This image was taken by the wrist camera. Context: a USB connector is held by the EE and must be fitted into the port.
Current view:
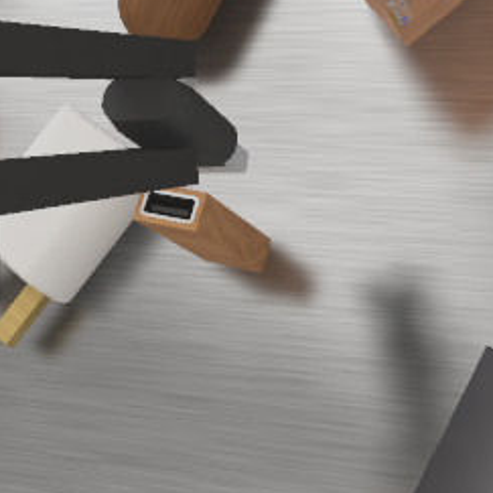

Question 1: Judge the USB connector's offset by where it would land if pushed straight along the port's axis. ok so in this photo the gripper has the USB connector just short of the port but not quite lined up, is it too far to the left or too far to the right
too far to the right
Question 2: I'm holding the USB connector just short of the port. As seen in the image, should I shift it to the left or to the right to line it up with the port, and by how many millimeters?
To the left, 21.5 mm
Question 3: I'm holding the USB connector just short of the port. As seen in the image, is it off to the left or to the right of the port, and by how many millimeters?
To the right, 21.5 mm
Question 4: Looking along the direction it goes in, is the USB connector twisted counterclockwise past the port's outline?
Yes.
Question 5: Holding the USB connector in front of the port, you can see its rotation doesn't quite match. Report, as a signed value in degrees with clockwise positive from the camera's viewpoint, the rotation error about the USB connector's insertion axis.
-9 degrees
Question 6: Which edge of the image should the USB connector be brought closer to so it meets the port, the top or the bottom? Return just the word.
bottom
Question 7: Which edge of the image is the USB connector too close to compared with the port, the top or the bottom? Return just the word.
top
